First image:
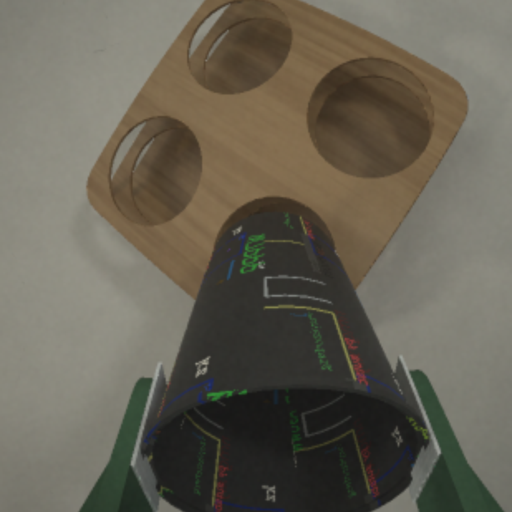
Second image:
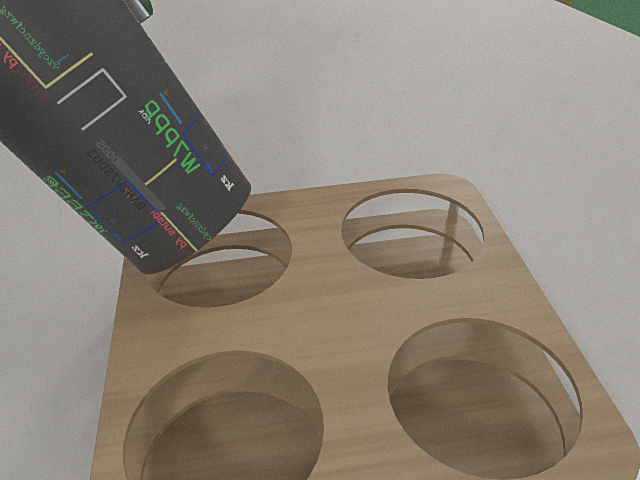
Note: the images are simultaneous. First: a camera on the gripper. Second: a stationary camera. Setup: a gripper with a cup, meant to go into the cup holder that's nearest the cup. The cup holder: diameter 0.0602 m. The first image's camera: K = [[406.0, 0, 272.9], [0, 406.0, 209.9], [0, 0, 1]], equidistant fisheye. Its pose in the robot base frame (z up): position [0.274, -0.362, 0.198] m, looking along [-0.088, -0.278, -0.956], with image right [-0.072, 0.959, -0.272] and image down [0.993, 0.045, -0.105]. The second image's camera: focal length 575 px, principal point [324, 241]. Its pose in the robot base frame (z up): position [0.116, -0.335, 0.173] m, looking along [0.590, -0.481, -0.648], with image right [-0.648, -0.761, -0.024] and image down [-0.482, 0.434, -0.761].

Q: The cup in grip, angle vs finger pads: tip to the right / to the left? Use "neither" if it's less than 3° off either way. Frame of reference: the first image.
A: neither
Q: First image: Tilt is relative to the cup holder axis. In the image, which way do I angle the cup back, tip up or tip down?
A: Tip down
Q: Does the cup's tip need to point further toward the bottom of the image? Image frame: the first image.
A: Yes
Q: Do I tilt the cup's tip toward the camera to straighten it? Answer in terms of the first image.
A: Yes.
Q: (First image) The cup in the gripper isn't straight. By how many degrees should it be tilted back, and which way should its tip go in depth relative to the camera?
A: 14.6°, tip toward the camera
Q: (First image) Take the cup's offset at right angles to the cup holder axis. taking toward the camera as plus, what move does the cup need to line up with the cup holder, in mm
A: -5 mm
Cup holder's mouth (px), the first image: [271, 260]
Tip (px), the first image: [273, 271]
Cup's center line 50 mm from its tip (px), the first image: [278, 350]
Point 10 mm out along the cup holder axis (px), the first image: [265, 261]
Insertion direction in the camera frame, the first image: [0.27, 0.10, 0.96]
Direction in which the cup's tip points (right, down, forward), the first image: [-0.03, -0.37, 0.93]
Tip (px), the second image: [195, 225]
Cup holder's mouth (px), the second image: [218, 253]
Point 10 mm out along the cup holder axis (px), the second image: [215, 234]
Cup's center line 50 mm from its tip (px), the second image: [105, 120]
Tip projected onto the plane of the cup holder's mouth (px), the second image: [201, 255]
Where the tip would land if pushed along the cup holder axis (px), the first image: [283, 269]
